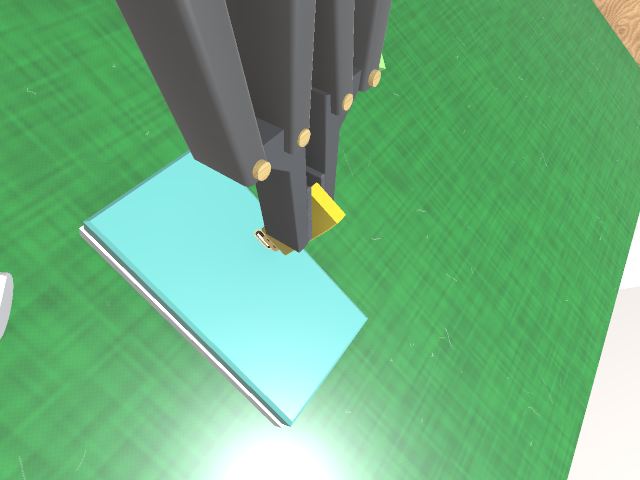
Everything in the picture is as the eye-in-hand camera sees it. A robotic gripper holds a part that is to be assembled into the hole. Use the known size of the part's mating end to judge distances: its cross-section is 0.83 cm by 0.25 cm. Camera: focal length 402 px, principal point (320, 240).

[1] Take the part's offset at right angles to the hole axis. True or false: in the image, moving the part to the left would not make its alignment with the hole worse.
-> True
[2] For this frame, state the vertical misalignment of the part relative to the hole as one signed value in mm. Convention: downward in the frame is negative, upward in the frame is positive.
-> -2 mm
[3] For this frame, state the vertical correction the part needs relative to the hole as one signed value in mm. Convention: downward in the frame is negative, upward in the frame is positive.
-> +2 mm
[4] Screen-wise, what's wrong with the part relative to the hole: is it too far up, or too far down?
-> It's too far down on the screen.
